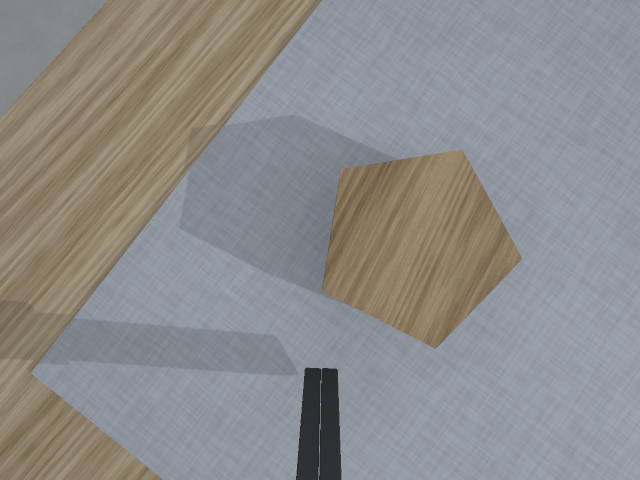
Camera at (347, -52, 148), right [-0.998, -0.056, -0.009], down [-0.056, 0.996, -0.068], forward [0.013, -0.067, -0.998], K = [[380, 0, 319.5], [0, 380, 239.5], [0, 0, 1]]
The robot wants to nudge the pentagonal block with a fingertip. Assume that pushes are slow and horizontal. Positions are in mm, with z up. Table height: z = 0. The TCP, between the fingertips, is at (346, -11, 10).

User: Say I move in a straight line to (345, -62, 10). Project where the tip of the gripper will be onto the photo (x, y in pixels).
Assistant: (331, 238)

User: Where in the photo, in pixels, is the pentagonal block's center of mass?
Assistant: (405, 245)

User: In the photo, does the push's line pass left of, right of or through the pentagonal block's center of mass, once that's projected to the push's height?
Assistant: Left of it

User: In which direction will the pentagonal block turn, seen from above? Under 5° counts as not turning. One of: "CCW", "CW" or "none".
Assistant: CW

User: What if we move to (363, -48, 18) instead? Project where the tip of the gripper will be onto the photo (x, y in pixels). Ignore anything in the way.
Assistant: (278, 274)

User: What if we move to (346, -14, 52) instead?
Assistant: (320, 422)
